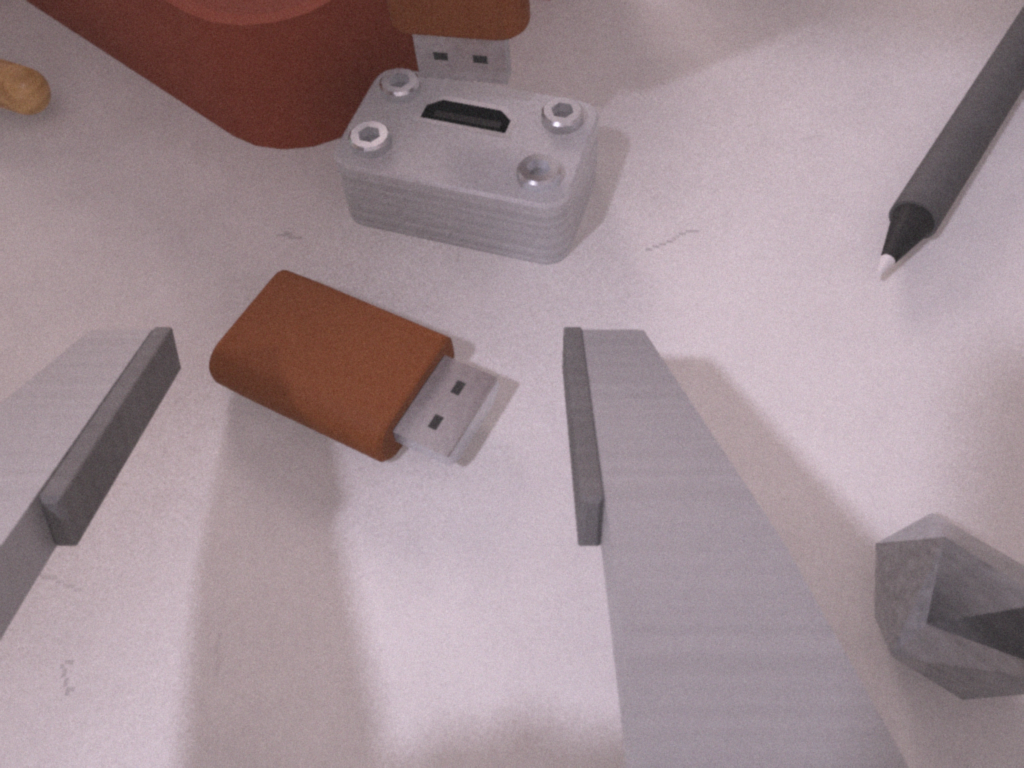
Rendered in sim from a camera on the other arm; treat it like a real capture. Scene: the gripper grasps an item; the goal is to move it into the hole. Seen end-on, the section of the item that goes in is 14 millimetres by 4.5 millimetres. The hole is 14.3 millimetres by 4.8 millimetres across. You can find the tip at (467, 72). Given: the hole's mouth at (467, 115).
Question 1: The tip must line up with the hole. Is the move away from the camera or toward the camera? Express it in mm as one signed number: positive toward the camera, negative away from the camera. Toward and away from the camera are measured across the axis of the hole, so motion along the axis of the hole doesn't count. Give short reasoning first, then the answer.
Tip at (467, 72), hole at (467, 115)
Gap along the axis ≈ 6.4 mm
Pushed straight in, it lands at (470, 105)
Its miss has a component of 9.7 px away from the camera
Scale that way ≈ 4.27 px/mm
Offset = 9.7 / 4.27 = 2.3 mm
=> 2.3
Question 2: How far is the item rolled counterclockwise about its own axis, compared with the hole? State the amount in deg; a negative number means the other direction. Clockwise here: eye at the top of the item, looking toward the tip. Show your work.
Across its tip, its midline runs from (424, 68) to (511, 76)
Matched to the hole, that would run from (425, 66) to (510, 78)
So it's rolled about 5° counterclockwise
=> 5
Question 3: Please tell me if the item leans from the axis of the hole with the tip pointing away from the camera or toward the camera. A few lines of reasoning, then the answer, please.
Tip at (467, 72)
10 mm back along its center line: (459, 14)
If it were straight, that would be at (461, 16)
The difference has a component of 1.9 px away from the camera
At about 4.31 px/mm, that's 1.9 / 4.31 = 0.4 mm
Its top leans asin(0.4 / 10) = 2° that way, so its tip points toward the camera
=> toward
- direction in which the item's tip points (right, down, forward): [0.07, 0.57, 0.82]
